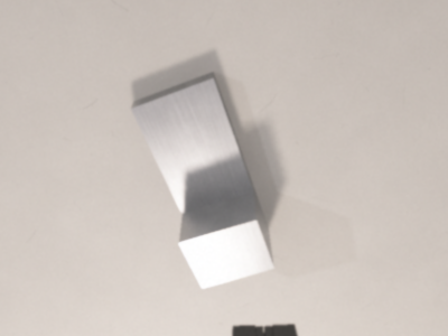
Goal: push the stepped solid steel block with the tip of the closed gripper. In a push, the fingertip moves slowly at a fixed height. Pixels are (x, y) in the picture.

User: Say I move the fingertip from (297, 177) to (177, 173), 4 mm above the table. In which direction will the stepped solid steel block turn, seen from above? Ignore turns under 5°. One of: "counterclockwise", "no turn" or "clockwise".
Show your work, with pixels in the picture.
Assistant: In the picture, it goes mostly left.
The center of mass is at (217, 209). Projected to the push's height, it's at (217, 198).
The push's line passes above the center of mass.
Pushing left, above the center of mass, turns it counterclockwise.
Answer: counterclockwise
